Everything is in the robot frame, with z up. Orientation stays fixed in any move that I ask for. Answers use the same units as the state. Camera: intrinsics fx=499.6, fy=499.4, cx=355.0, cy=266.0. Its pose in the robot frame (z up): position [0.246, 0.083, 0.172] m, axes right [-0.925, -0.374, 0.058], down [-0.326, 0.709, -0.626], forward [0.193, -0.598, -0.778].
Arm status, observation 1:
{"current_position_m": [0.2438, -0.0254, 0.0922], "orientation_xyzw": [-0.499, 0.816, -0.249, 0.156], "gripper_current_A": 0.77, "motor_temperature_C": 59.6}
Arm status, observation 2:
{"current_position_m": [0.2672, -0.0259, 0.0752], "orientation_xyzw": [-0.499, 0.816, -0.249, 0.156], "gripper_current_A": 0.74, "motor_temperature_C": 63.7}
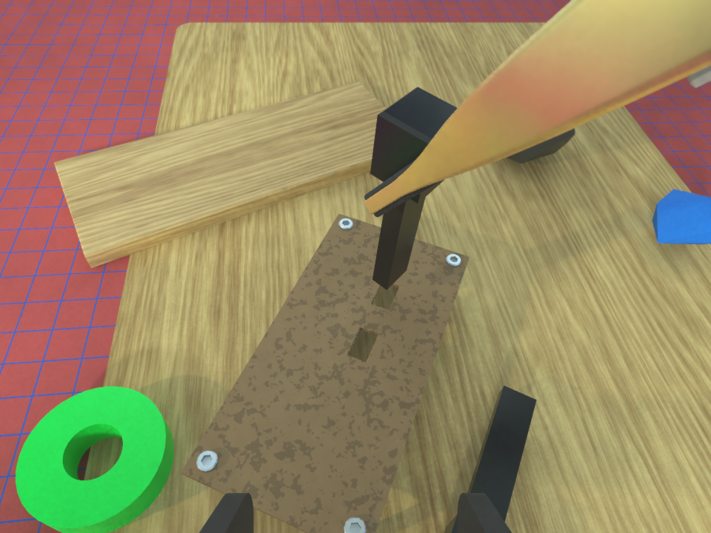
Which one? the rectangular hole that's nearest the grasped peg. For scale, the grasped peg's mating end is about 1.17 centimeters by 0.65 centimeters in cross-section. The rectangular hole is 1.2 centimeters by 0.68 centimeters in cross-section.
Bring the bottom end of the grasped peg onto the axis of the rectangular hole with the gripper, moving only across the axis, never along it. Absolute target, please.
[0.2672, -0.0258, 0.0752]
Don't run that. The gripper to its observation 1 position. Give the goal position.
[0.2438, -0.0254, 0.0922]
